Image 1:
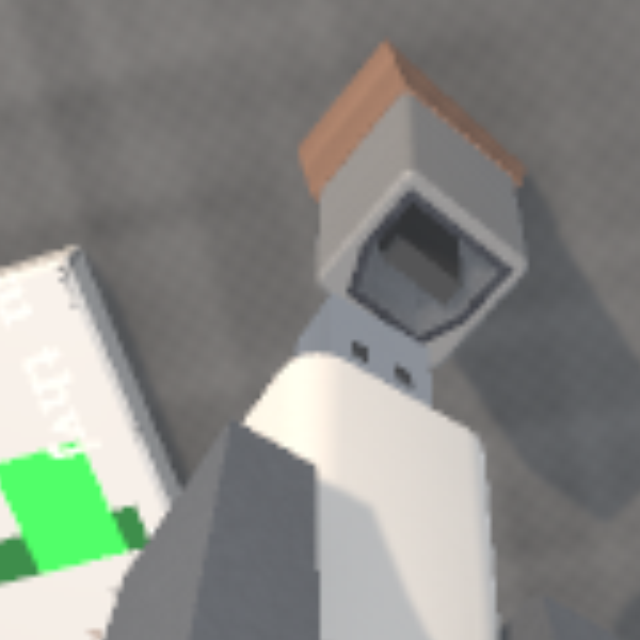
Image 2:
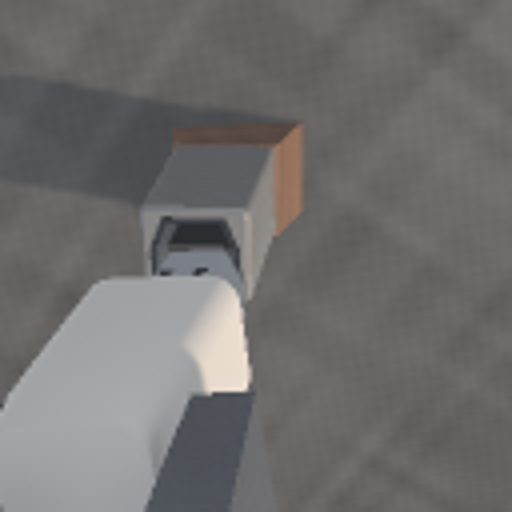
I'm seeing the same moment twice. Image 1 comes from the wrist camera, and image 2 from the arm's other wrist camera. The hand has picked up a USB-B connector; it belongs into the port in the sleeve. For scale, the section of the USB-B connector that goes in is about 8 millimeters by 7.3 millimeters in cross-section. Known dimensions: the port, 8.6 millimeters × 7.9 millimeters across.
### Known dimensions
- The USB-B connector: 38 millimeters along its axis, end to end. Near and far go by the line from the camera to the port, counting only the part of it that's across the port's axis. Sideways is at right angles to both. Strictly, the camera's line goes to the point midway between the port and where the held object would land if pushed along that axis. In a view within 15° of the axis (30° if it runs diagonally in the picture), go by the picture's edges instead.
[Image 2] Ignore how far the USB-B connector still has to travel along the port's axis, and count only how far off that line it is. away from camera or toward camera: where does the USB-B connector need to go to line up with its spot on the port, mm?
away from camera, 5 mm
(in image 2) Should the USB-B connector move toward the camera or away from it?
away
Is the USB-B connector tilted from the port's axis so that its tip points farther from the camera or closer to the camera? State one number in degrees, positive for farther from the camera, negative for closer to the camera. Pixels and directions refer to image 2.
3
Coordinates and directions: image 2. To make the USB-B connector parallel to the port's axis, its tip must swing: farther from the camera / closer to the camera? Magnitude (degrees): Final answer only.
3° closer
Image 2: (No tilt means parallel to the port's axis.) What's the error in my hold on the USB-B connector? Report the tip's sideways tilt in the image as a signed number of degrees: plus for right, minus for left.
5°
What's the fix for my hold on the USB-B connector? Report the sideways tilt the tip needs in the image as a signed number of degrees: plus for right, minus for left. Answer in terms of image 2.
-5°
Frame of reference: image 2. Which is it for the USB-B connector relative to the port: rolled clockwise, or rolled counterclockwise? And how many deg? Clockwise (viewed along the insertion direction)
6° counterclockwise
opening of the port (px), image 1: (421, 275)
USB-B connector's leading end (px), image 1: (352, 356)
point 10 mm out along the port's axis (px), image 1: (425, 334)
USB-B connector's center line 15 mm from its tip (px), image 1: (350, 485)
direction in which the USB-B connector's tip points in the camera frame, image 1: [0.00, -0.69, 0.72]
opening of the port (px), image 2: (195, 256)
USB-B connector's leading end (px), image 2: (203, 283)
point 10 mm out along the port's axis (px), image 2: (175, 301)
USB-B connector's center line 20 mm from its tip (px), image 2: (143, 378)
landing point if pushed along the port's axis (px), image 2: (226, 227)
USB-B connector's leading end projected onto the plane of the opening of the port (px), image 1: (354, 281)
